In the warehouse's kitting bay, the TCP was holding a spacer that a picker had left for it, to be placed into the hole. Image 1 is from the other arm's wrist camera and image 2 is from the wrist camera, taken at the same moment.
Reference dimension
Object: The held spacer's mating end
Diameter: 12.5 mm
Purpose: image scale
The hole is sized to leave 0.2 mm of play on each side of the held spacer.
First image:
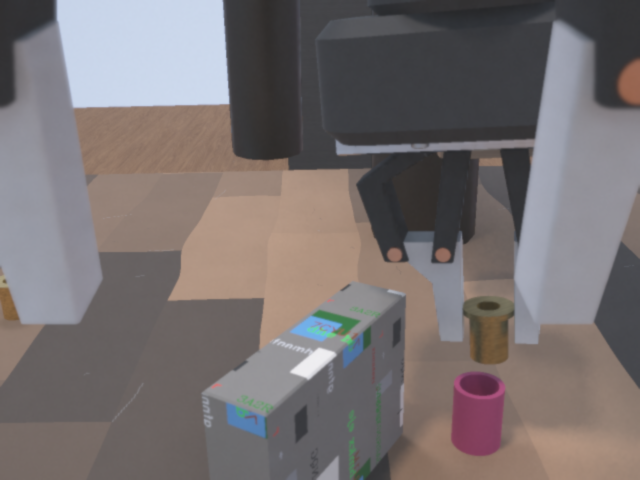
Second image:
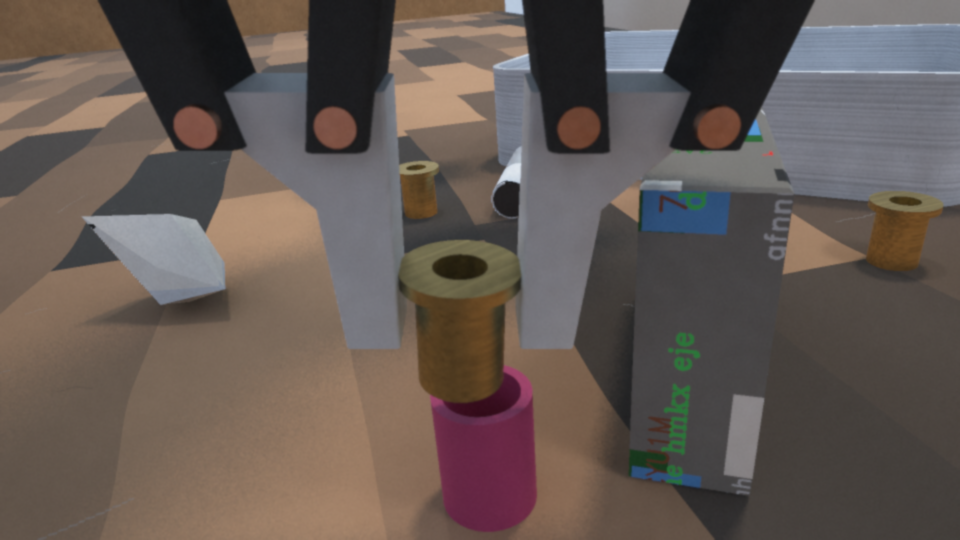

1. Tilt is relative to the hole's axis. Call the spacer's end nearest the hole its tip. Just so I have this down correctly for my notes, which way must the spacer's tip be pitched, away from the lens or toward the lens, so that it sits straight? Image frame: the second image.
Toward
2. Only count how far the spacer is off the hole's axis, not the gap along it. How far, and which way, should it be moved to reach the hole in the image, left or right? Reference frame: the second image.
2.8 mm right
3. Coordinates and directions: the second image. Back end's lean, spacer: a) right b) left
a
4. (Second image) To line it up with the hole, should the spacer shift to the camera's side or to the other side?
the other side
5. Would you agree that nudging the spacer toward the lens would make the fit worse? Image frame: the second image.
Yes
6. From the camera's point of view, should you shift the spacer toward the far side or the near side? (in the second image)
The far side
